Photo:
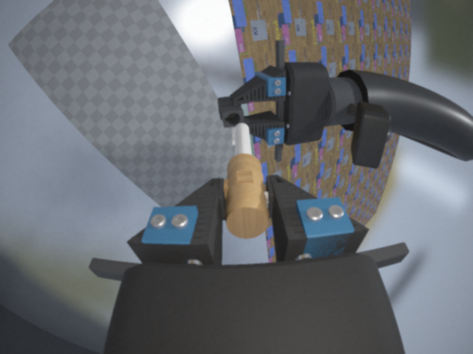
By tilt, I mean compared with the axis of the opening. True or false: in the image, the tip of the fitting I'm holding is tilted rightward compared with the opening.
True
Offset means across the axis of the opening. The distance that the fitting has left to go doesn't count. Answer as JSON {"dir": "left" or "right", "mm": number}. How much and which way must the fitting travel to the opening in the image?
{"dir": "left", "mm": 3.4}
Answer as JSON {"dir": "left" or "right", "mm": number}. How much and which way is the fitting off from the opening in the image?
{"dir": "right", "mm": 3.4}
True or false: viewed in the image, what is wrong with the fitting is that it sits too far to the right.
True
